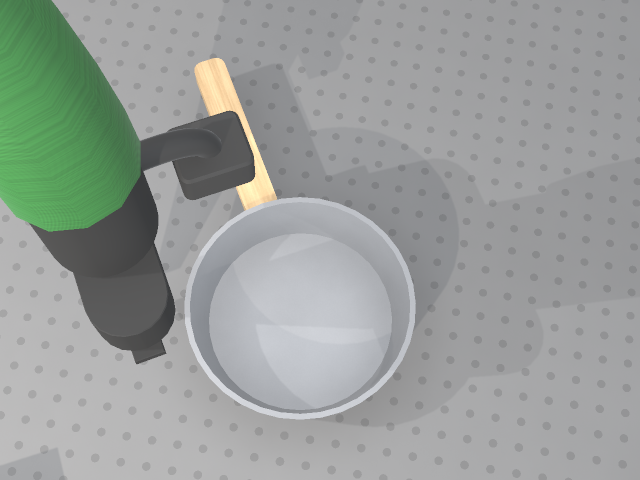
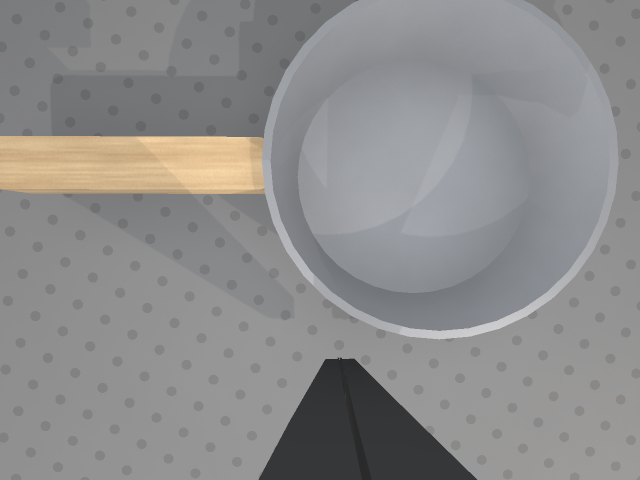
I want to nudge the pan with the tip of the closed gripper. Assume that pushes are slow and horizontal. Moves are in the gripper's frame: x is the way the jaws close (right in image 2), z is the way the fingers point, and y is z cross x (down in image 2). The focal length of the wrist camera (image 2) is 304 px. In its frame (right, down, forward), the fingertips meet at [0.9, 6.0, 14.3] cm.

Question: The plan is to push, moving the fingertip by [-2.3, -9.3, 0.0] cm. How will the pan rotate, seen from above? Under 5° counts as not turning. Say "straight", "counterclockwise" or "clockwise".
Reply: clockwise
